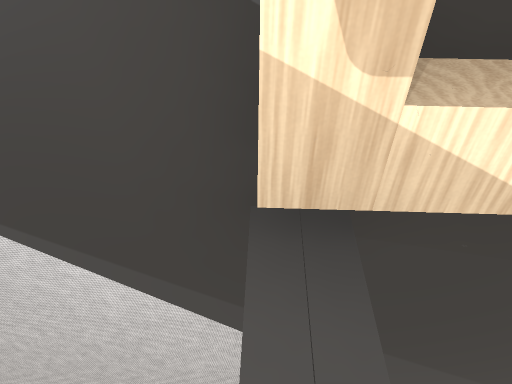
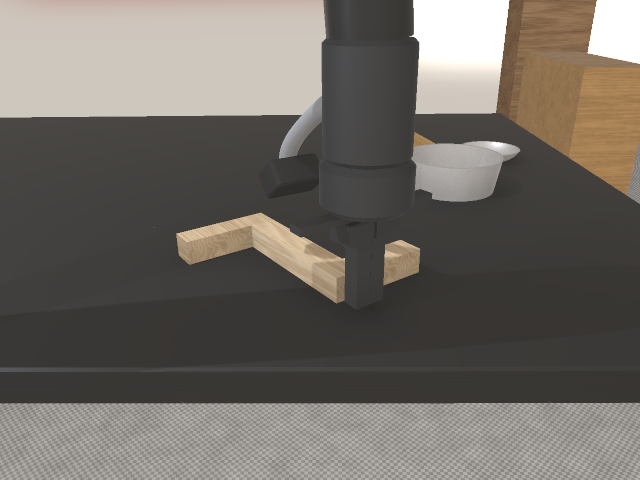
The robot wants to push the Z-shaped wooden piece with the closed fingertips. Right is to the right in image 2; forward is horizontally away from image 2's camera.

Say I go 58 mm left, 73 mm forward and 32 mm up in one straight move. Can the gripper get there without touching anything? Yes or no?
No
